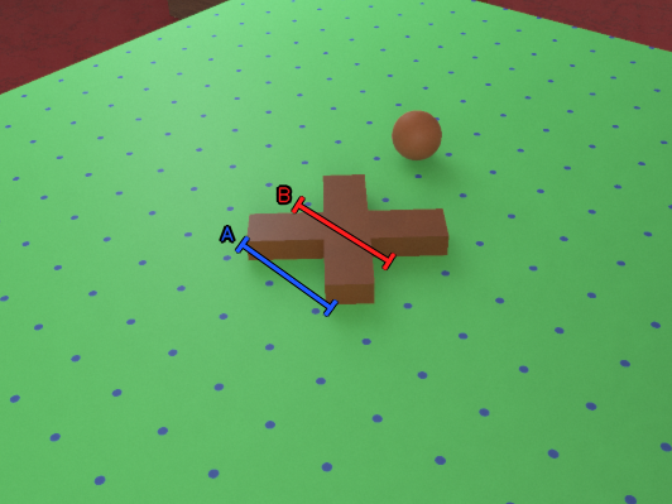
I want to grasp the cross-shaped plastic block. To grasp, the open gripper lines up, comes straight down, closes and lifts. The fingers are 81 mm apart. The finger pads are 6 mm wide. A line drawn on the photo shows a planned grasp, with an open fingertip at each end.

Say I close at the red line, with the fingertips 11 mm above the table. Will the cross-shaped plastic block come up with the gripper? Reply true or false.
true
